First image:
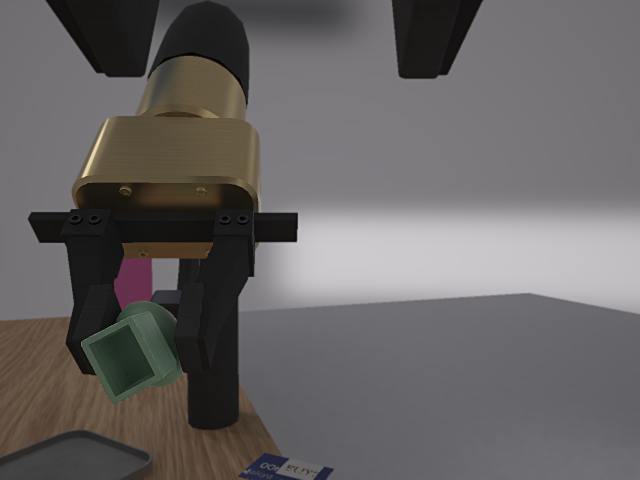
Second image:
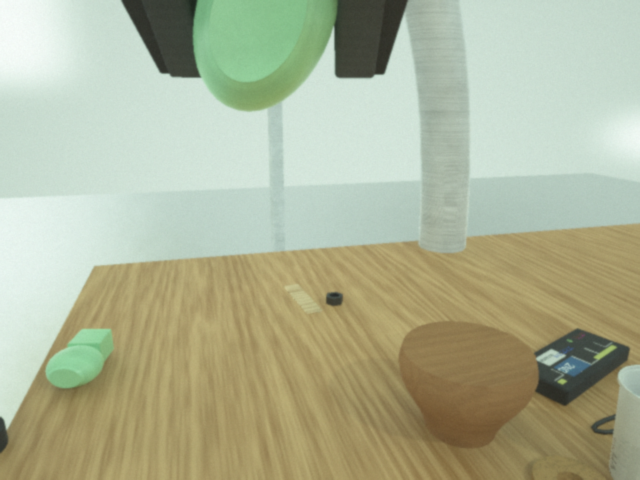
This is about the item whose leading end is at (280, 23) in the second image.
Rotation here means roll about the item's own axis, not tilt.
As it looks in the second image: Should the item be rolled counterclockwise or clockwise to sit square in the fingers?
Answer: Counterclockwise

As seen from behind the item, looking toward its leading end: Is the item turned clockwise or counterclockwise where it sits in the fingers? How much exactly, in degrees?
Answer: Clockwise, 27 deg

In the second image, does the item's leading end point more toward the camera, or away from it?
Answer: Away
